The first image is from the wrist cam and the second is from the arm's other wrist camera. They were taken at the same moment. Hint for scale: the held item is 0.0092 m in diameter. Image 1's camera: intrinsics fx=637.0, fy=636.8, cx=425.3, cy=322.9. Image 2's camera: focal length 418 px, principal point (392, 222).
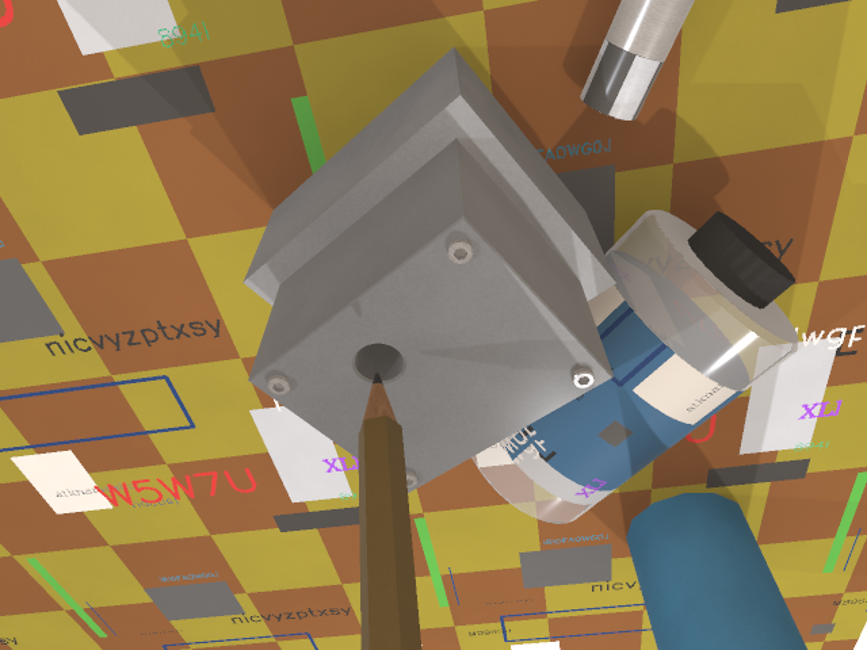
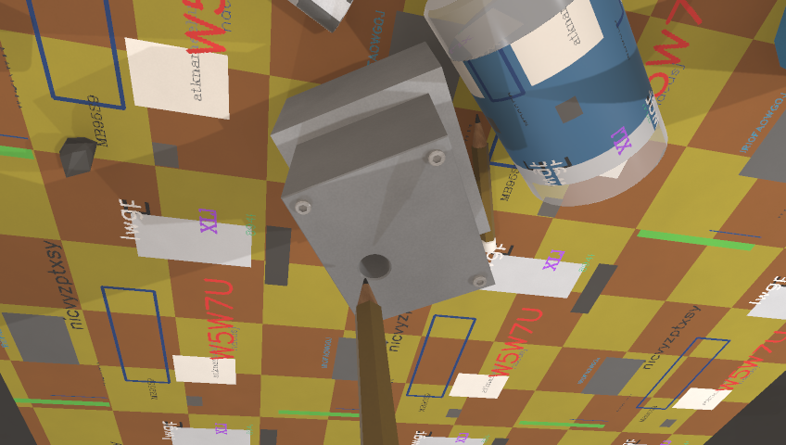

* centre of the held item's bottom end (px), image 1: (377, 374)
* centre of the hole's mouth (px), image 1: (379, 364)
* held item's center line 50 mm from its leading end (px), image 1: (387, 580)
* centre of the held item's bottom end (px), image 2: (365, 279)
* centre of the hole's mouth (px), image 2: (374, 267)
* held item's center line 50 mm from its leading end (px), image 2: (375, 399)
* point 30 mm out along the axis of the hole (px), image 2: (377, 329)
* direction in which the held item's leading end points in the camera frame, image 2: [-0.11, -0.48, 0.87]
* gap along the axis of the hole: 7.9 mm
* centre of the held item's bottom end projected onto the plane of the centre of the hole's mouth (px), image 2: (364, 264)
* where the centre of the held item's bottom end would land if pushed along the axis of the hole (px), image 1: (379, 352)
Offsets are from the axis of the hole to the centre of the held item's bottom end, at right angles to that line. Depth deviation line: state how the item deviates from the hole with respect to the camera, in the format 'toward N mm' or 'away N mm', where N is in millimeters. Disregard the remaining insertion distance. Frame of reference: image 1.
toward 3.8 mm
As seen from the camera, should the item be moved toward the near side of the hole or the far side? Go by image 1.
far
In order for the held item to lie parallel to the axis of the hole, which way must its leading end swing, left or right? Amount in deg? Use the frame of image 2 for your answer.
right, 2 degrees
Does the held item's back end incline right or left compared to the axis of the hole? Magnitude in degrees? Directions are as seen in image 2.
right, 2 degrees
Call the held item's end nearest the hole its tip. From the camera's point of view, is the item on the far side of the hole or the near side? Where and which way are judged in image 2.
The near side
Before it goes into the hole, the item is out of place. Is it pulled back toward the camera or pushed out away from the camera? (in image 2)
Pulled back
